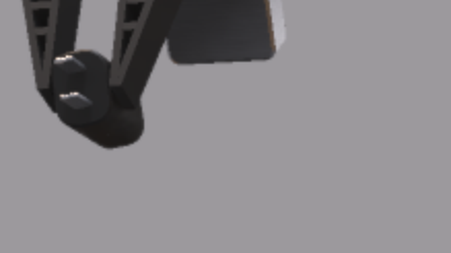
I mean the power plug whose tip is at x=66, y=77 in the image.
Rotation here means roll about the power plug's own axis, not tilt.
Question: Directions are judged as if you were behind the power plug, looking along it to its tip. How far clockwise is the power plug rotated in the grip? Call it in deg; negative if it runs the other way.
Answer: +9

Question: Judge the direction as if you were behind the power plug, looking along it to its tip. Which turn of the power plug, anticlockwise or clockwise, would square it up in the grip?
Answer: Anticlockwise
